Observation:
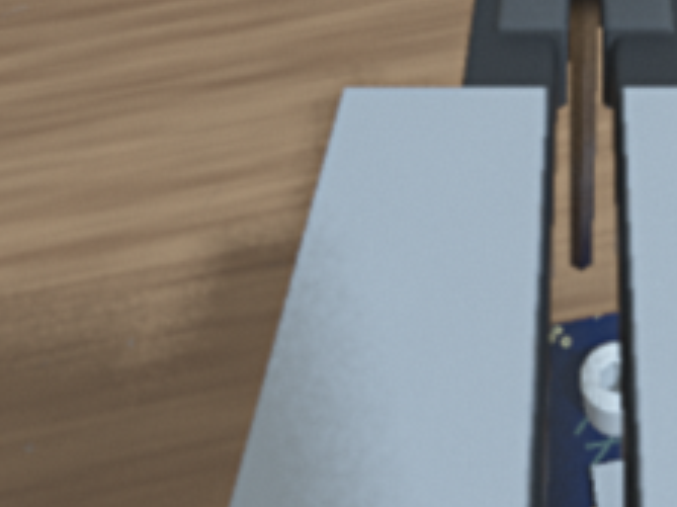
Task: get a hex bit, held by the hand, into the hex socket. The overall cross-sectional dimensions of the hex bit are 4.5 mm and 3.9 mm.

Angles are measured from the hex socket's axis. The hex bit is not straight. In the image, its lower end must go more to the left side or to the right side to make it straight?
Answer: right

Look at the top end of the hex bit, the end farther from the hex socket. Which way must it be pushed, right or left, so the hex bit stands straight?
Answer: Left

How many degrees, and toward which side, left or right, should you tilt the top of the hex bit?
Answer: 6 degrees, left

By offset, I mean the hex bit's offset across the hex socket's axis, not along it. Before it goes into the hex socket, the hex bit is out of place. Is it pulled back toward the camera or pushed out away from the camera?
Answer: Pushed out

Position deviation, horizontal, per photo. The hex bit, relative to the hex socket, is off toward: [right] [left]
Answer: Left

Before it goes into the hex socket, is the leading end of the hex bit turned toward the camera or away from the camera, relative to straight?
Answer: away

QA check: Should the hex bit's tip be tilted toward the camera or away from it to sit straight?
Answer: The tip should be tilted 3° toward the camera.
